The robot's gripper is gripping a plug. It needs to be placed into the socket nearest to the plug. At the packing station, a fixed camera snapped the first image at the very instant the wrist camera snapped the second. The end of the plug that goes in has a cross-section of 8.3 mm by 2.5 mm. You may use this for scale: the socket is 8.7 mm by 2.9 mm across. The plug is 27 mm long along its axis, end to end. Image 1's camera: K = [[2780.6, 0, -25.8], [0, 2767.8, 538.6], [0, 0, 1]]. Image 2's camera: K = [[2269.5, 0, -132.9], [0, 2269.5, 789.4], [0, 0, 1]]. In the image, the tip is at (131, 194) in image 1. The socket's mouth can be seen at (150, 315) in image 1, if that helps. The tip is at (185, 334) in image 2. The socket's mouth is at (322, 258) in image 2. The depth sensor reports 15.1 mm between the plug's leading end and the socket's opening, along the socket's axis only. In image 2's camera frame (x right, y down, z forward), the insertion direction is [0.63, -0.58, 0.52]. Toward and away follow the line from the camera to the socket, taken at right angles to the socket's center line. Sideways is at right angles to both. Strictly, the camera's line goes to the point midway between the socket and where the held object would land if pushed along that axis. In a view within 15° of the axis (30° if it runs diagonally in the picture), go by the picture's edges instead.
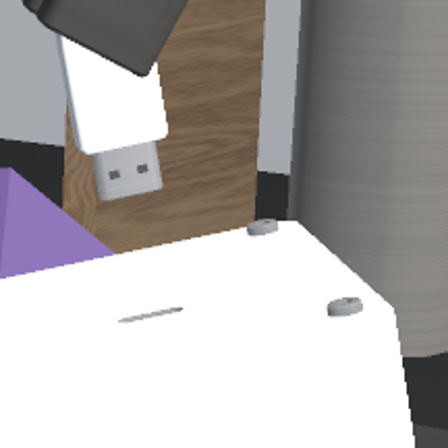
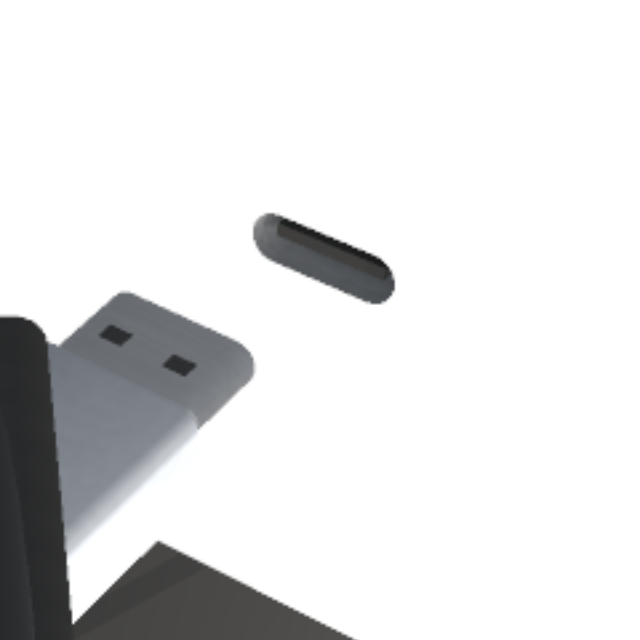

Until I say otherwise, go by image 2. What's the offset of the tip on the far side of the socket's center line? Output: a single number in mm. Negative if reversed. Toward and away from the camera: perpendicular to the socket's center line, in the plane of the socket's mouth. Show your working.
Image 2: tip at (185, 334), socket at (322, 258)
Image 1: tip at (131, 194), socket at (150, 315)
Let g be the gap along the axis, d the offset away from image 2's camera, and s the offset downward in image 2
s ≈ -1.6 mm
In image 2 it looks 7.1 mm out along the axis: 0.66 g + 0.75 d + 0.01 s = 7.1
In image 1 it looks 15.6 mm out along the axis: 0.97 g - 0.21 d - 0.11 s = 15.6
Solving: g = 15.1 mm, d = -3.8 mm
So: -3.8

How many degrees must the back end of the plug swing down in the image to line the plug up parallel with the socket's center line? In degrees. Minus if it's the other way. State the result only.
-2
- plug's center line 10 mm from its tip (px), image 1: (117, 119)
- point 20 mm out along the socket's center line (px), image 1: (123, 163)
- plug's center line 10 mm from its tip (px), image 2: (63, 447)
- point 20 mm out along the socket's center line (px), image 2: (107, 444)
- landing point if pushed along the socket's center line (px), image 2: (347, 197)
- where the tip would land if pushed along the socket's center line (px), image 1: (151, 307)

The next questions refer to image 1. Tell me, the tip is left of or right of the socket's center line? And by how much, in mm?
0.3 mm right
